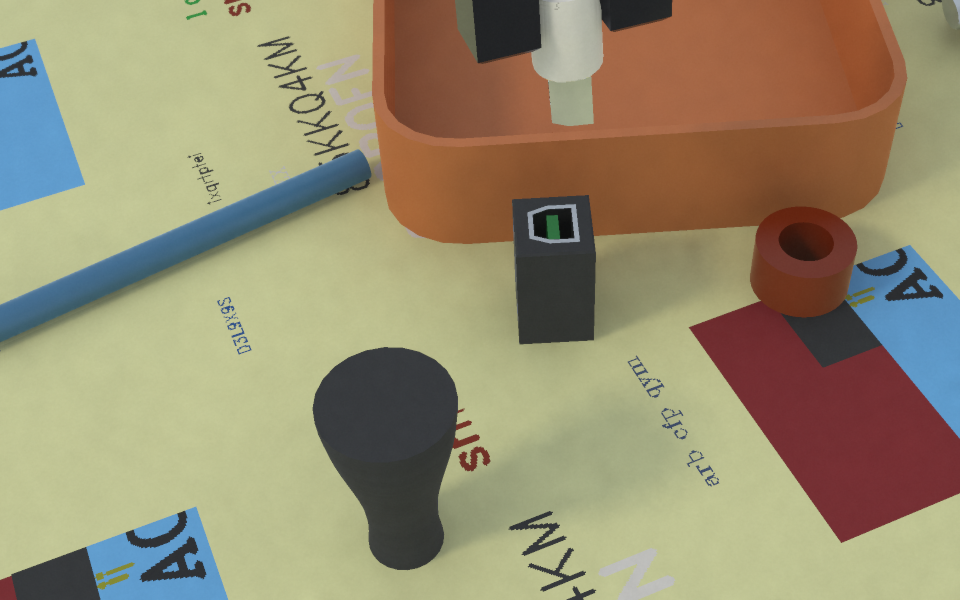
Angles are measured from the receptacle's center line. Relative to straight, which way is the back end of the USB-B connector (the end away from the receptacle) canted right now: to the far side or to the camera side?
Camera side
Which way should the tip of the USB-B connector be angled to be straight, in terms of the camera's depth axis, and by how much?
Toward the camera, 4°
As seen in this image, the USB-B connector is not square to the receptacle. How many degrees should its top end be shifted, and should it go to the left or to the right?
3 degrees, to the right
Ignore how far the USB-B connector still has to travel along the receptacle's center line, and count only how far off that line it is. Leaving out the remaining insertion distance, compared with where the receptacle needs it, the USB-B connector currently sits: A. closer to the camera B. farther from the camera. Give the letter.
B
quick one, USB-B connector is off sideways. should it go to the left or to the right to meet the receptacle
to the left
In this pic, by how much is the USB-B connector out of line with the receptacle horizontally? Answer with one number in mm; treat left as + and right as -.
-3.4 mm
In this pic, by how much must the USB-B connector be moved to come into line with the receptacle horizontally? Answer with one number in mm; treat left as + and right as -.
+3.4 mm
